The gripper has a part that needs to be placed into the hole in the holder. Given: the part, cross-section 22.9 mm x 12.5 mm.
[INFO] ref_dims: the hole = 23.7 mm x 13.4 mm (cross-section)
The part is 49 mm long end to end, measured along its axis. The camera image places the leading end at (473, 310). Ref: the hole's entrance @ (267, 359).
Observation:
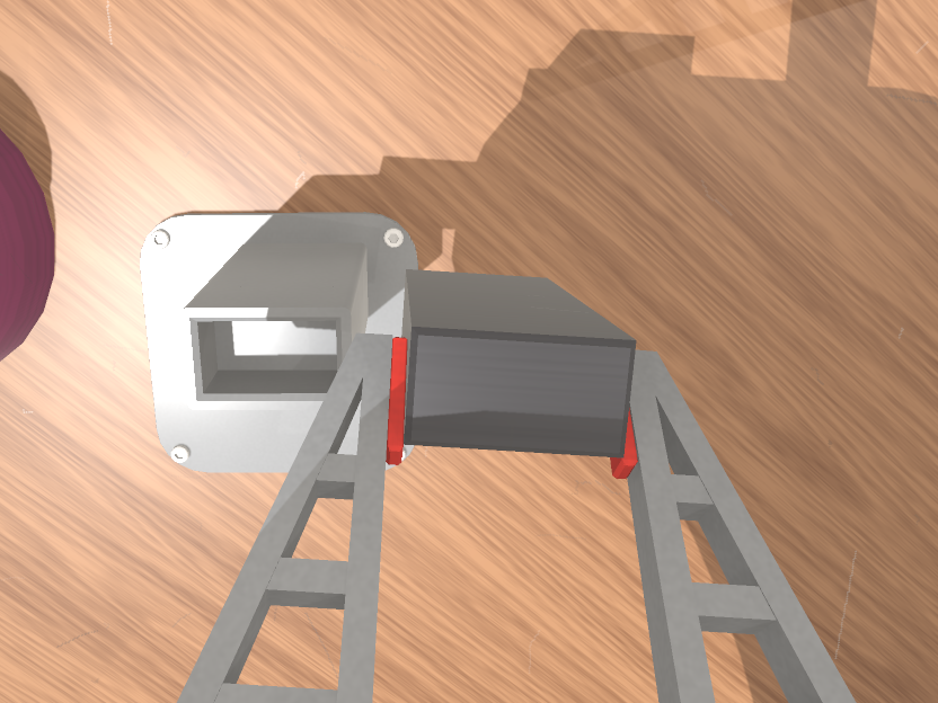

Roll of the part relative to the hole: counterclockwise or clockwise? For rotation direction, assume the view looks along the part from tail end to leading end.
Clockwise
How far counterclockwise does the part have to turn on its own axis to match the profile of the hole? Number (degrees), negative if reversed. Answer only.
4
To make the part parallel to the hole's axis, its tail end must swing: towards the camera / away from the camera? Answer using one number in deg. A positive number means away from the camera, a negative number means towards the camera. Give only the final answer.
8
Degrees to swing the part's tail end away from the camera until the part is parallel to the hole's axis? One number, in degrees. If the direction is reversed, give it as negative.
8
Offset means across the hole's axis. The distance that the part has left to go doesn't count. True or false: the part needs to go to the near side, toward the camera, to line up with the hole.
False
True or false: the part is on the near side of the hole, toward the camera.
True
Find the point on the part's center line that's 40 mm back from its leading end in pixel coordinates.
(507, 371)
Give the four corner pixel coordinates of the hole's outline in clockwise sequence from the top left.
(195, 323), (335, 322), (337, 395), (201, 395)
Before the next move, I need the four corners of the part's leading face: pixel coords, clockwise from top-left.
(409, 273), (541, 281), (535, 347), (405, 339)
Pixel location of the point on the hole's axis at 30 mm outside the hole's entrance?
(228, 440)
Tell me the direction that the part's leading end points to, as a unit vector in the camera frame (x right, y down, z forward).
[0.01, -0.14, 0.99]
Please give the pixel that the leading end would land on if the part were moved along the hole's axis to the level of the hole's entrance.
(471, 305)
